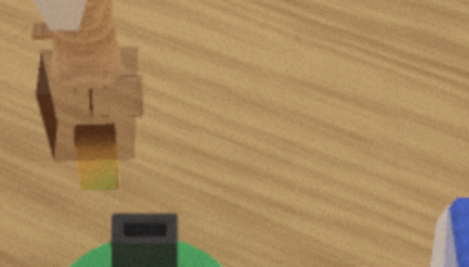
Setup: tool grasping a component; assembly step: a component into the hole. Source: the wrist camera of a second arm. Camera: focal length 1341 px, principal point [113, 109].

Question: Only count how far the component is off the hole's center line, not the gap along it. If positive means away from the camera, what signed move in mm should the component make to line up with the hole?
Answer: -4.1 mm
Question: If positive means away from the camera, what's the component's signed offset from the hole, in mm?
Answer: +4.1 mm
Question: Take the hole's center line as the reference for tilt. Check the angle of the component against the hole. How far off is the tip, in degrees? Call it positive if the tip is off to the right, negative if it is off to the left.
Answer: +2°
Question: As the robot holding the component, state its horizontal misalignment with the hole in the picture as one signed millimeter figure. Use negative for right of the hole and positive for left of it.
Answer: +8.6 mm
